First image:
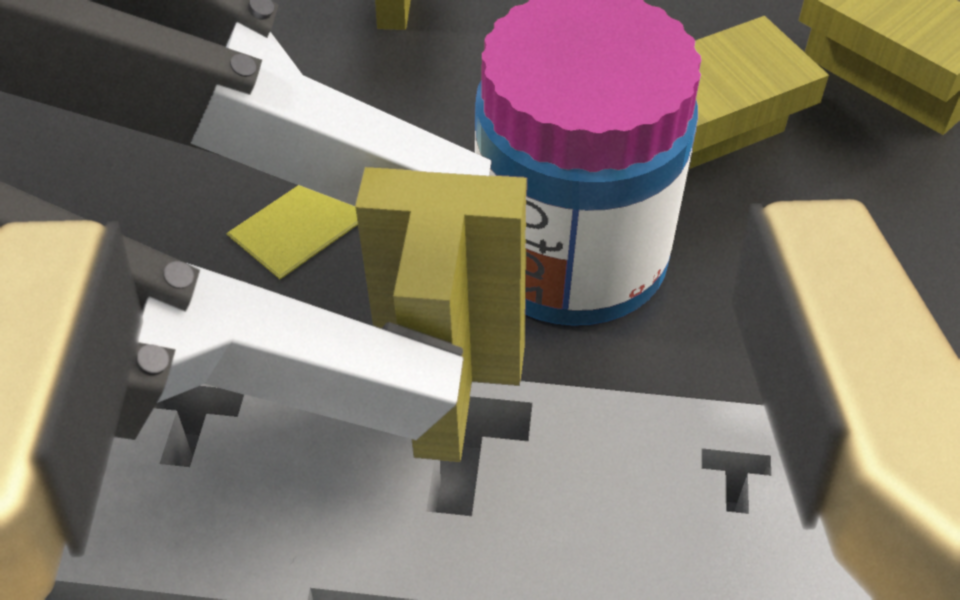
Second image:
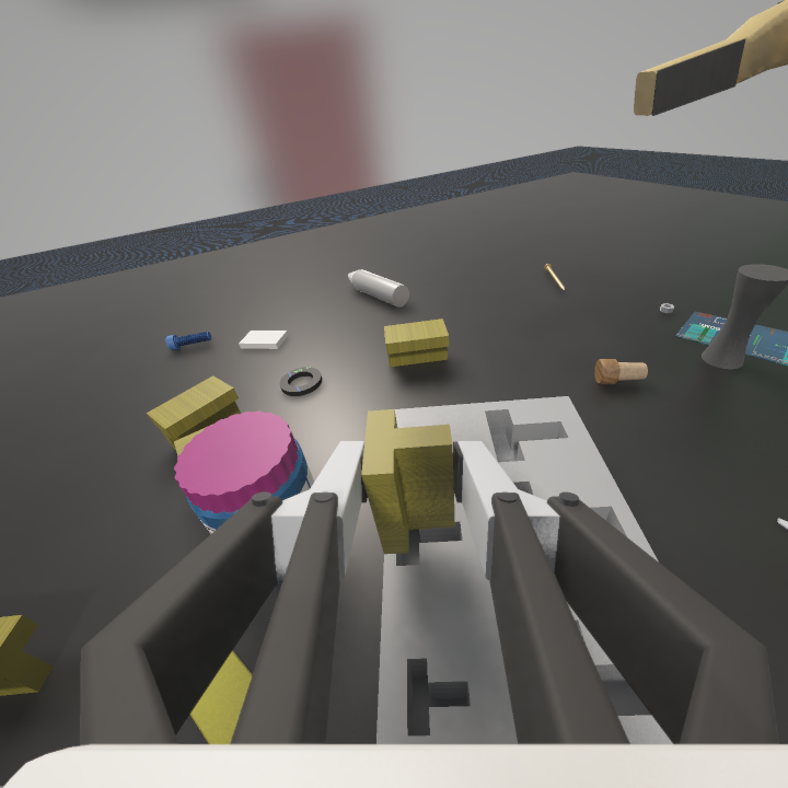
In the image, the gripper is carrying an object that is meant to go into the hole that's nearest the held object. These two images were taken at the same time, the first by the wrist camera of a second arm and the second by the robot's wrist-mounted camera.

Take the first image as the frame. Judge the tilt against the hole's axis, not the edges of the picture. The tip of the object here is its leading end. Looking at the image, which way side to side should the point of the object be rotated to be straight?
Left
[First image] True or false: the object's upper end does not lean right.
true
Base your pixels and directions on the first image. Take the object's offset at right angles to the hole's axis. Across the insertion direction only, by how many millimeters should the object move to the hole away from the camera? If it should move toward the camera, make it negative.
-3.6 mm
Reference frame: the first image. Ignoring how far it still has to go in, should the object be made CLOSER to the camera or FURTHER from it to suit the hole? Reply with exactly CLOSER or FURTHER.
CLOSER
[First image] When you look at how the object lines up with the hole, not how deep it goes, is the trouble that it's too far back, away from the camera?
Yes
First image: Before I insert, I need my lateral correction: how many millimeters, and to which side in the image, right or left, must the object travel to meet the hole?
2.2 mm, right
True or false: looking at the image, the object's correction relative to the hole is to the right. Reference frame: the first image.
True
